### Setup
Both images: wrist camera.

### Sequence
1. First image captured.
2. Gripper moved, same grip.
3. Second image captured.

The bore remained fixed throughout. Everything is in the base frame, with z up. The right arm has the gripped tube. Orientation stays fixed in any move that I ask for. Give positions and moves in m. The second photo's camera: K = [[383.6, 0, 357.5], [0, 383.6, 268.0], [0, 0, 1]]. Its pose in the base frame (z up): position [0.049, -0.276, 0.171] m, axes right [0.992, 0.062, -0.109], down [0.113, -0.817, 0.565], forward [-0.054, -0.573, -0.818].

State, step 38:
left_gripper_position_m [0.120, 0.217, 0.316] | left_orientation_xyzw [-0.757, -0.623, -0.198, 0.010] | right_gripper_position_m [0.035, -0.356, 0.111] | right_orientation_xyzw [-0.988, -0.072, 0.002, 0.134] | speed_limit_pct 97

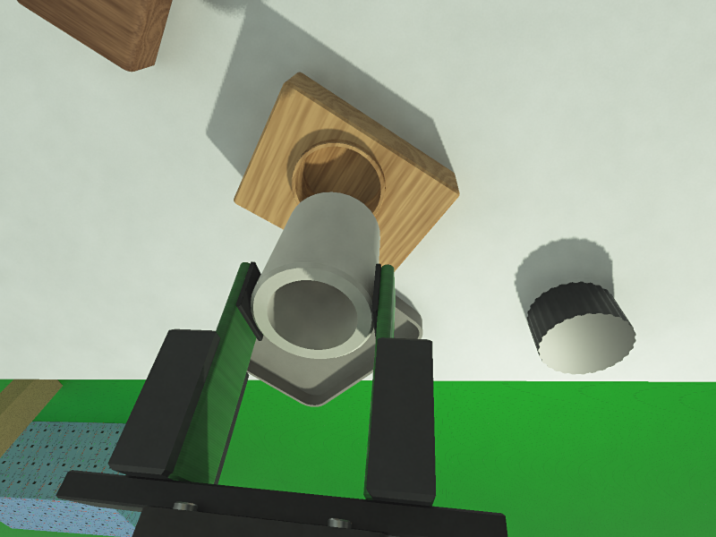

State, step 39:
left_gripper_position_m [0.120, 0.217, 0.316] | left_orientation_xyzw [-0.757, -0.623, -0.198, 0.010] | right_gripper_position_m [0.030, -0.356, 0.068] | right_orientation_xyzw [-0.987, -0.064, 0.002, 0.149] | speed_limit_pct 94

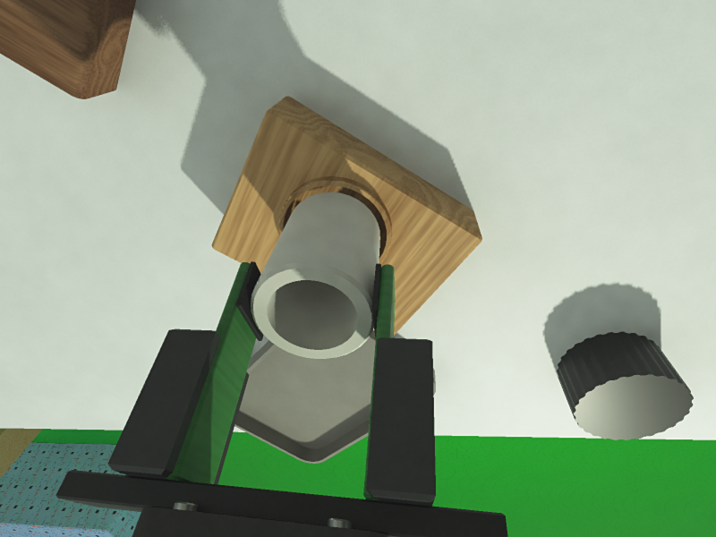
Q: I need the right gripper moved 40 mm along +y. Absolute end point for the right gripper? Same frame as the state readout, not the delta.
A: [0.030, -0.316, 0.068]

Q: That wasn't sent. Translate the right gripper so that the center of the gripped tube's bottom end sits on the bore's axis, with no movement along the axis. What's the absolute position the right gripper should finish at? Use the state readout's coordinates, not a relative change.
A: [0.030, -0.357, 0.068]
